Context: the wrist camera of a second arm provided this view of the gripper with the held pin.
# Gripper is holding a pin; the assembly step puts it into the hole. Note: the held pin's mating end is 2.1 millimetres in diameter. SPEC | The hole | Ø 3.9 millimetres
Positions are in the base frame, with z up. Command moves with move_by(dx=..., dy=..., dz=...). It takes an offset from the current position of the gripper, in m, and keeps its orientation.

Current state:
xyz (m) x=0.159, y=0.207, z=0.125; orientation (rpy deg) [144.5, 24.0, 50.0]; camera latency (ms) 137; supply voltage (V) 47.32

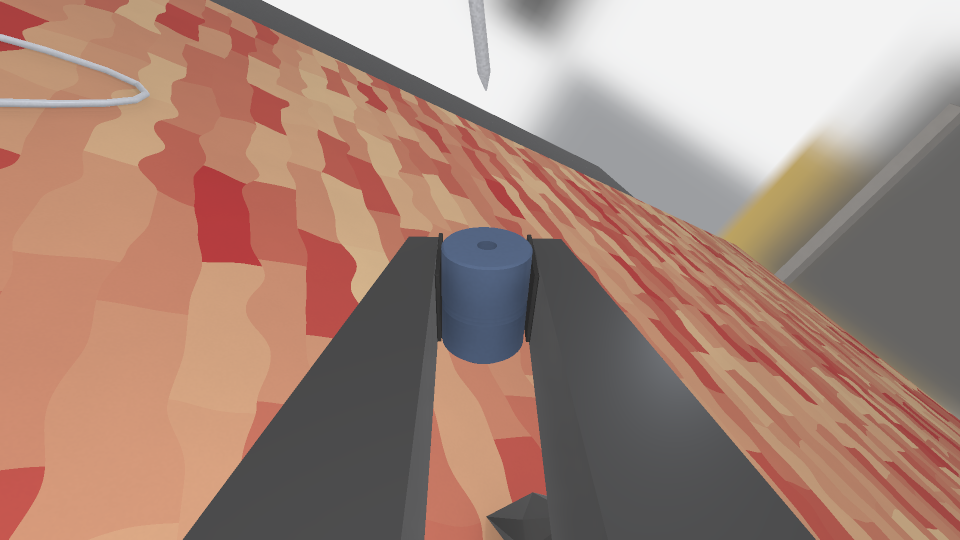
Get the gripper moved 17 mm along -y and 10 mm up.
move_by(dx=0.000, dy=-0.017, dz=0.010)
